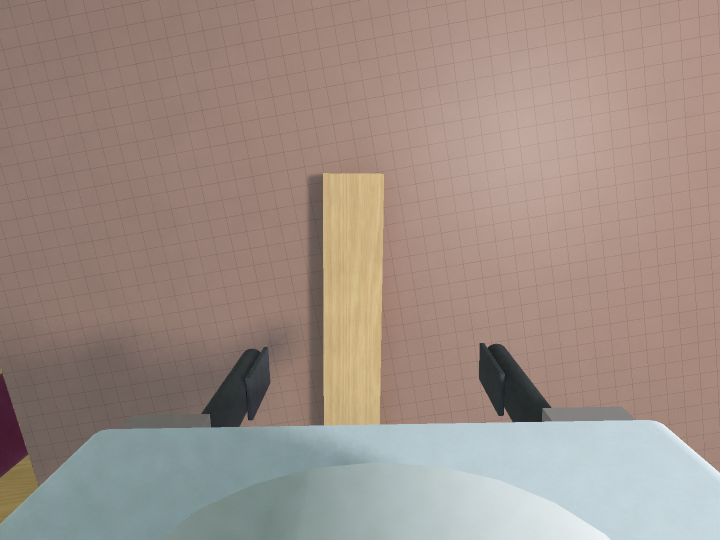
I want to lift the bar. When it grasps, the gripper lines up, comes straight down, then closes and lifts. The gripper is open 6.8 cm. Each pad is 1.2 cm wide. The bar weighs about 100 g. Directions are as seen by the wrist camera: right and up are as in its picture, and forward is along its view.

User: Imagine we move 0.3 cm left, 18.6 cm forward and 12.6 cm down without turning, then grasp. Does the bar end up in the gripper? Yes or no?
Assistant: No

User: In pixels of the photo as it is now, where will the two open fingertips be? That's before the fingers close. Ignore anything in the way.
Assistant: (313, 498) and (412, 496)
